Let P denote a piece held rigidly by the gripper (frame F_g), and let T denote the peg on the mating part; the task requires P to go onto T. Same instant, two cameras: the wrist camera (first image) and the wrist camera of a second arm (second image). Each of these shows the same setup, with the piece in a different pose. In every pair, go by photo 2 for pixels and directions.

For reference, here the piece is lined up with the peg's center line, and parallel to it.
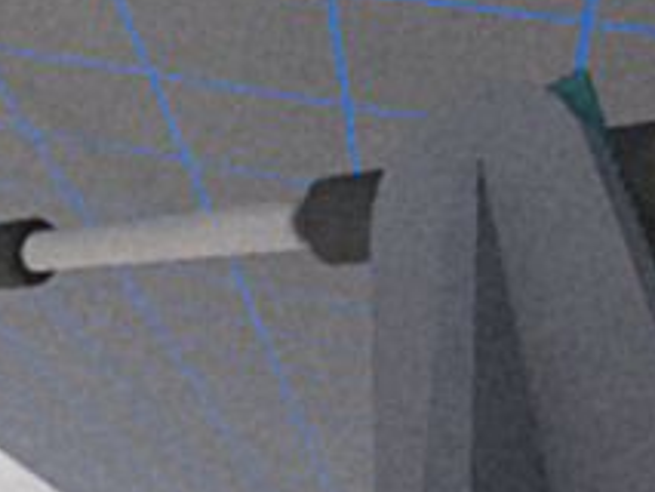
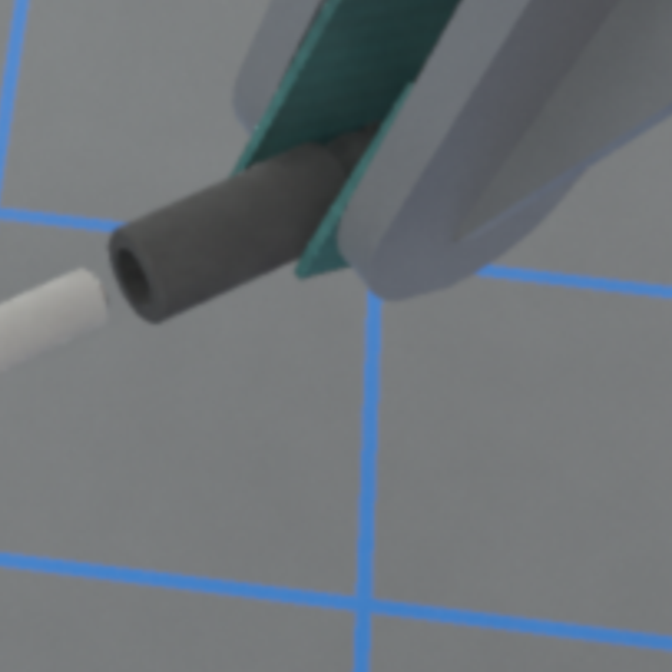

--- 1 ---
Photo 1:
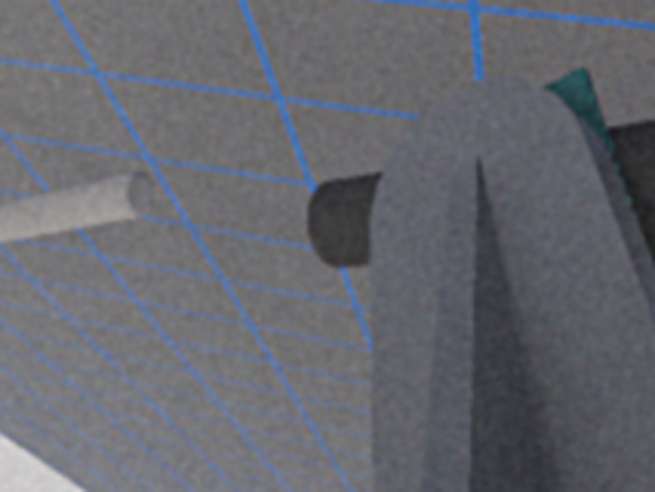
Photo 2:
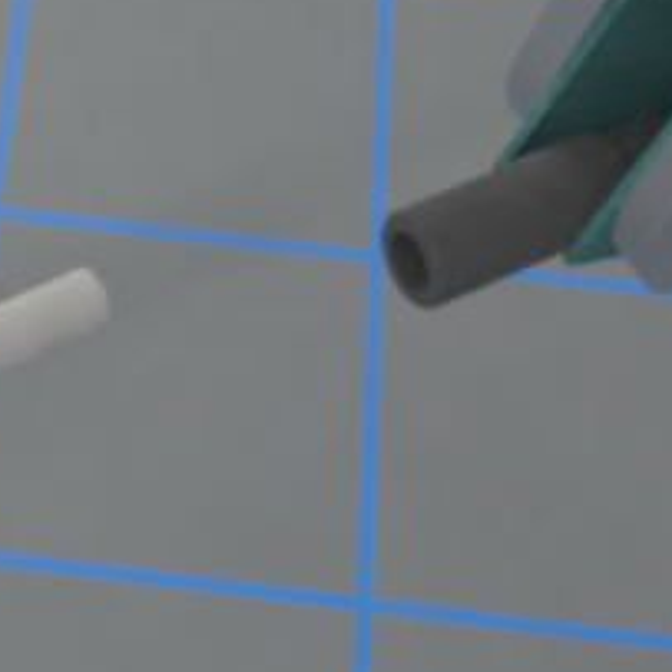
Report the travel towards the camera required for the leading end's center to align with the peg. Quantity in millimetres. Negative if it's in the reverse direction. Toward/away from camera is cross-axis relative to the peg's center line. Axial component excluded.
-6.6
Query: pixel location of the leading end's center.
(409, 262)
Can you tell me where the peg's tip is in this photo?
(97, 293)
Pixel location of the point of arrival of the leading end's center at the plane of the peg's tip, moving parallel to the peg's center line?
(165, 376)
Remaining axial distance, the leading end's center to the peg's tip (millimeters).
25.4 mm

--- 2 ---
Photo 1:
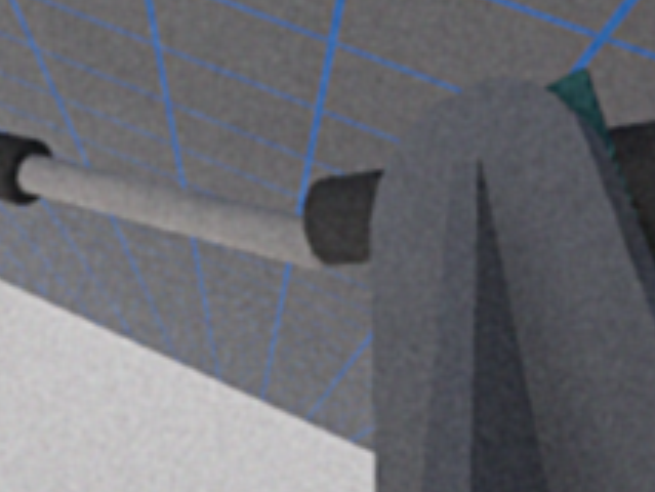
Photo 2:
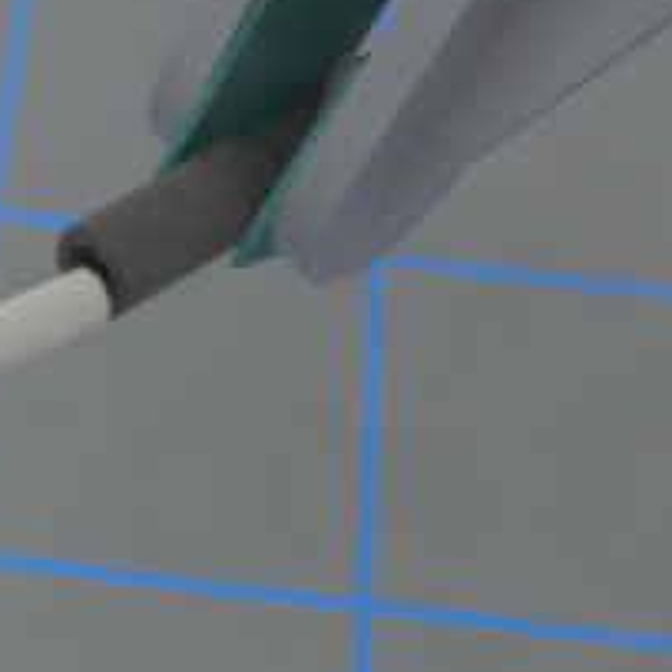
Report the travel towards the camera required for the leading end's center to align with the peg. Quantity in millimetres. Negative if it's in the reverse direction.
3.2
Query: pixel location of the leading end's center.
(89, 273)
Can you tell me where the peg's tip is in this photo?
(97, 293)
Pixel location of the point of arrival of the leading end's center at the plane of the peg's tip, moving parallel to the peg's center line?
(77, 279)
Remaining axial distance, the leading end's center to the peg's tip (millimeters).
1.3 mm
